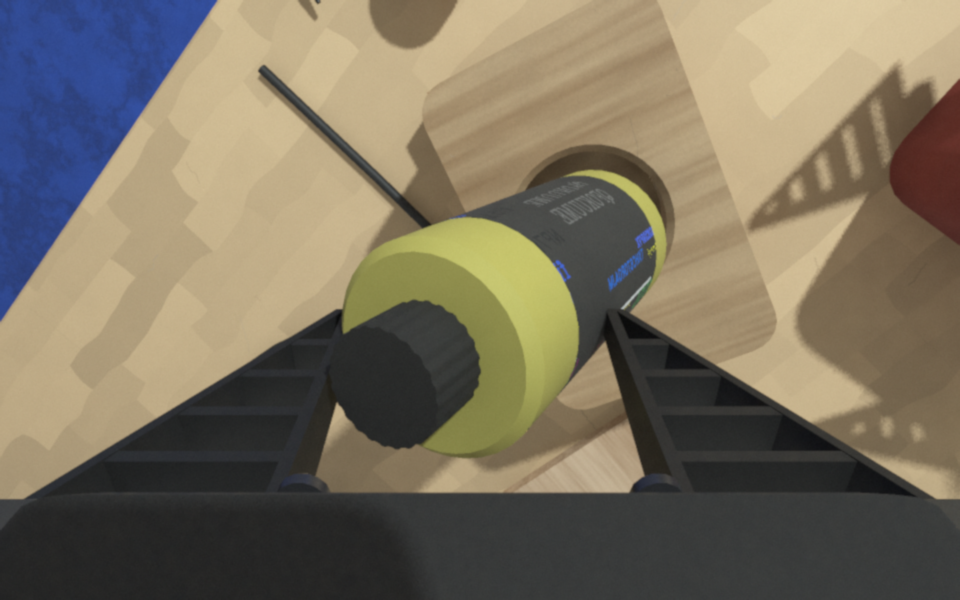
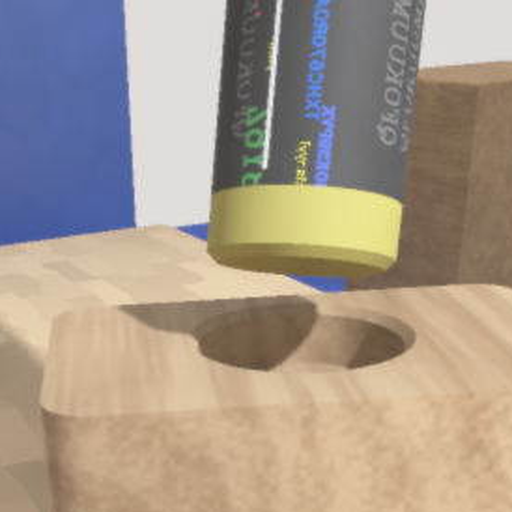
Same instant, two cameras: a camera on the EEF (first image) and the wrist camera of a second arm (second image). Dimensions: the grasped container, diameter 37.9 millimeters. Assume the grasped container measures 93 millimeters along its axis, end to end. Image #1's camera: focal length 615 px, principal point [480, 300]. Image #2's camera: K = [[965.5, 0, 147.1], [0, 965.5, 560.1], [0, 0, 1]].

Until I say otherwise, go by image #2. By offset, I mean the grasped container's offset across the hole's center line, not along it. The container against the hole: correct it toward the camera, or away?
away

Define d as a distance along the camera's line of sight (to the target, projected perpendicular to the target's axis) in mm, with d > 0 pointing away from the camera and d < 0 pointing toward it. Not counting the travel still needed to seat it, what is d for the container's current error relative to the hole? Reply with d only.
-1.0

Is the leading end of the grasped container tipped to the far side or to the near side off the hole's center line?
near side

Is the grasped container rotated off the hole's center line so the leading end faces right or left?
left
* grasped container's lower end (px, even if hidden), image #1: [595, 241]
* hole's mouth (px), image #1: [589, 229]
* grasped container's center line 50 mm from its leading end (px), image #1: [513, 297]
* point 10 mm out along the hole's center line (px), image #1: [590, 236]
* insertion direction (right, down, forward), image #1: [0.14, -0.31, 0.94]
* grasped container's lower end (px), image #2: [299, 267]
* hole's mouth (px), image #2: [300, 334]
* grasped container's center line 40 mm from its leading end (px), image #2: [319, 53]
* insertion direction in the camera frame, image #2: [0.05, 0.86, 0.51]
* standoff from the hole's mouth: 14.3 mm
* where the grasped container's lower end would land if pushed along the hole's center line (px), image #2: [296, 336]
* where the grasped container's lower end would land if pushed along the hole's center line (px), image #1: [593, 230]
